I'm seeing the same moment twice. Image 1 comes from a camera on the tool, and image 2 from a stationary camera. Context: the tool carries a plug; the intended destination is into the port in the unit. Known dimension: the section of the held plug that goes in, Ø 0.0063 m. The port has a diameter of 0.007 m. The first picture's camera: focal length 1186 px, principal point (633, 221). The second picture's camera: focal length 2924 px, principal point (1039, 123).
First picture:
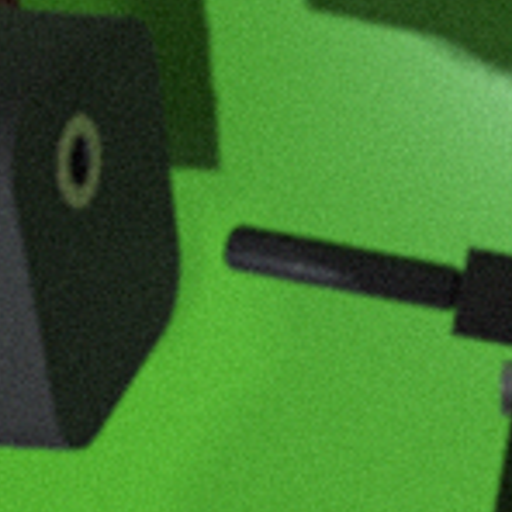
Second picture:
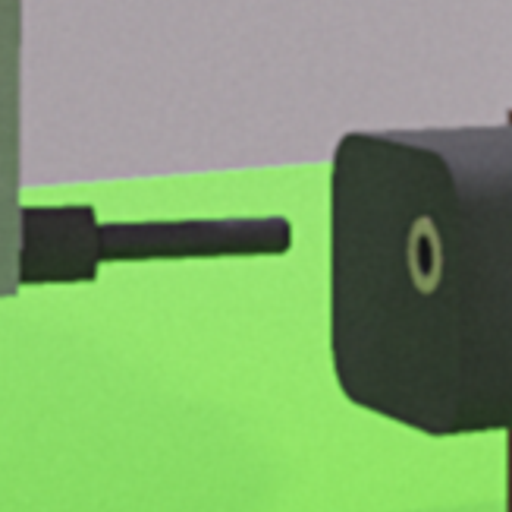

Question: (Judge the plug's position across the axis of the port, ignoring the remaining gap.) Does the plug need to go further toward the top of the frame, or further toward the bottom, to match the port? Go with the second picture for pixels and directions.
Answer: Further toward the bottom

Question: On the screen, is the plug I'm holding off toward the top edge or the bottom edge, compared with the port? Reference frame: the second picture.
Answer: top

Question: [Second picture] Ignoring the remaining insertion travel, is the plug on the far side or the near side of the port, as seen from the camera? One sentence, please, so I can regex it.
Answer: It is on the far side.

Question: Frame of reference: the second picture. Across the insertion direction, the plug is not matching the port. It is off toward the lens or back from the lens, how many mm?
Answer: Back from the lens, 8.5 mm.

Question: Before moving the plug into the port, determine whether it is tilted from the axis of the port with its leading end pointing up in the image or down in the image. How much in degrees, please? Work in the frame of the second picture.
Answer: down, 1.3 deg

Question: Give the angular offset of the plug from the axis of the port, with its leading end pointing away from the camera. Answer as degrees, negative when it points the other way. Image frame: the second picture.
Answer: -9.0

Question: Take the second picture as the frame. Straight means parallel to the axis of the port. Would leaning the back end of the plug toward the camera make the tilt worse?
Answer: No
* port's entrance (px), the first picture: (79, 161)
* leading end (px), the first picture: (228, 245)
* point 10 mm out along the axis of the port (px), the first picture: (159, 165)
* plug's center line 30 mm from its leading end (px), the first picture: (459, 290)
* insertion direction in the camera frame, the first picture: [-1.00, -0.06, -0.03]
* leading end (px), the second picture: (289, 235)
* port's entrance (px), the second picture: (424, 255)
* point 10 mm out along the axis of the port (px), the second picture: (365, 259)
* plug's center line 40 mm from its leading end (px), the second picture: (24, 246)
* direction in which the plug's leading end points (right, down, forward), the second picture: [0.89, -0.02, 0.46]
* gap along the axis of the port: 18.9 mm
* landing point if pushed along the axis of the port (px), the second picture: (400, 227)
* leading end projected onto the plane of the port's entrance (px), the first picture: (79, 236)

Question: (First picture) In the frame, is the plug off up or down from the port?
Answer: down

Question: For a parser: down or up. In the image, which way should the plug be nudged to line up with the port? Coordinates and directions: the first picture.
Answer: up
